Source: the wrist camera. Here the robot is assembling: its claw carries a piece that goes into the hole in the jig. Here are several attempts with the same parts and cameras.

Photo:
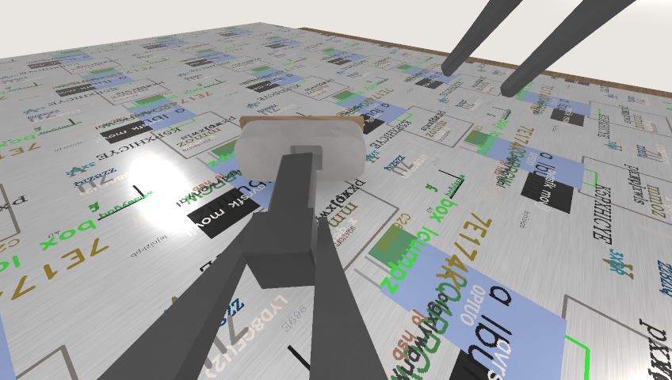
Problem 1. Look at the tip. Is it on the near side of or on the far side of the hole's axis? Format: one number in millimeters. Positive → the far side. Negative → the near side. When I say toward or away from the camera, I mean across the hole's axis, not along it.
-0.2
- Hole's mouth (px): (306, 159)

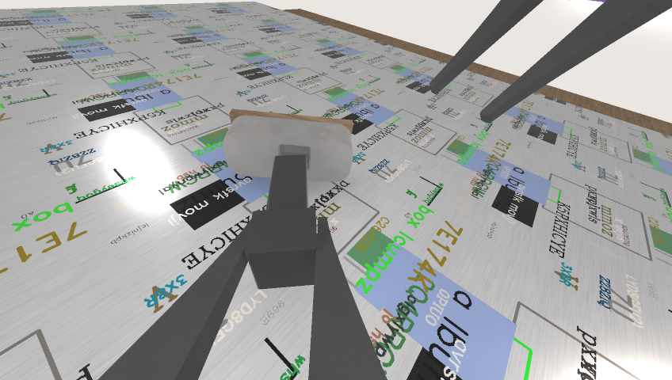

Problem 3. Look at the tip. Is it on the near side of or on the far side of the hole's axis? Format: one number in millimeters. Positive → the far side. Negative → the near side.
-1.8
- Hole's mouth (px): (294, 158)

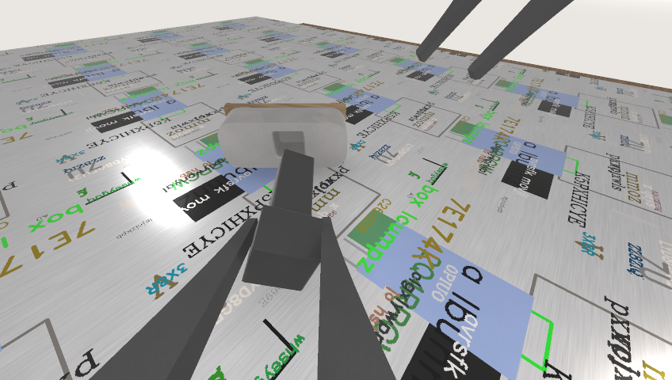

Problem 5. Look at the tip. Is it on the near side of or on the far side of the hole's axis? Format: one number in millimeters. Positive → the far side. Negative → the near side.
1.6
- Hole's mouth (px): (289, 145)

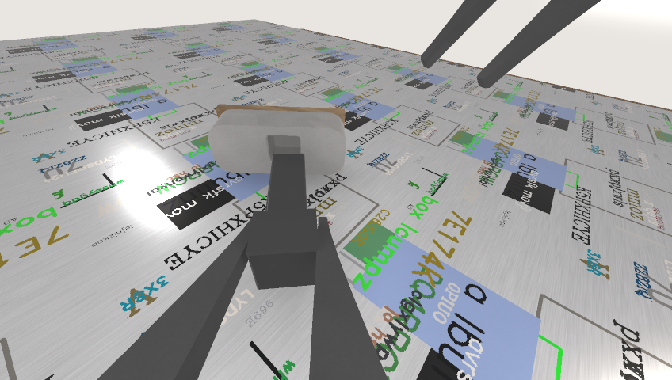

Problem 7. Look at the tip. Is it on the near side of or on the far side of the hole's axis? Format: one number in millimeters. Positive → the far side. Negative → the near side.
5.3
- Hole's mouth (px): (284, 150)

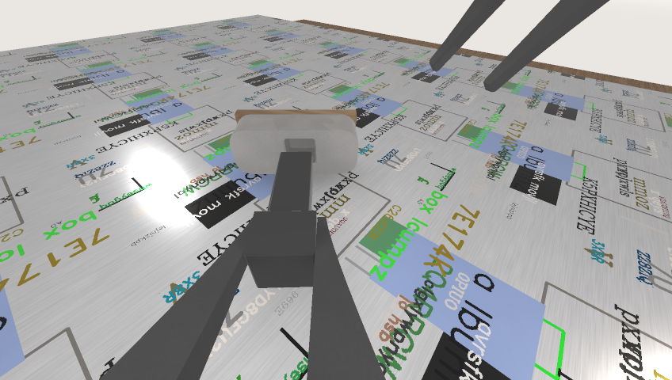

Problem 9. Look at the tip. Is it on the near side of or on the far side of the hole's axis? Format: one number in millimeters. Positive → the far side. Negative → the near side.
-1.6
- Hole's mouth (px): (300, 152)

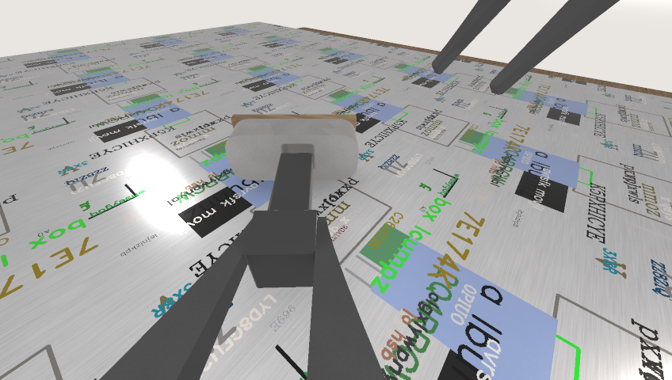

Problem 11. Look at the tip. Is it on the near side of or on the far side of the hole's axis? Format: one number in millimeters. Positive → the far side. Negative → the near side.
0.0
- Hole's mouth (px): (298, 157)

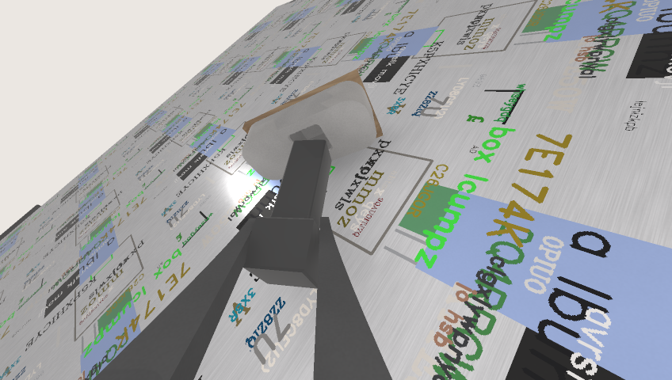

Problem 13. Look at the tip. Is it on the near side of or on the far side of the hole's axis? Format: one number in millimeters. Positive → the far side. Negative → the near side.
-0.4
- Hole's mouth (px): (310, 142)

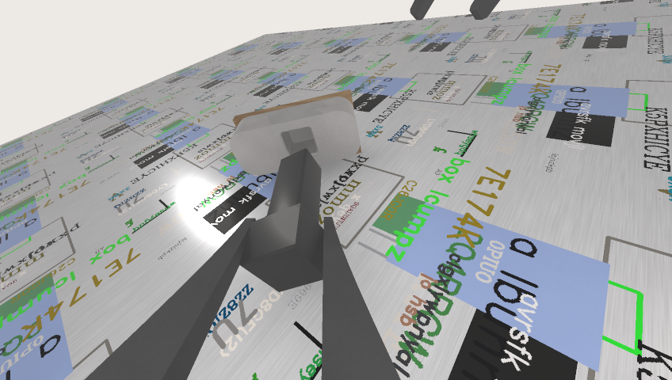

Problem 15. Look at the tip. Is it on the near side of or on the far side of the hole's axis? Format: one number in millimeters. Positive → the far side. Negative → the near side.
5.6
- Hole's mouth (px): (299, 143)
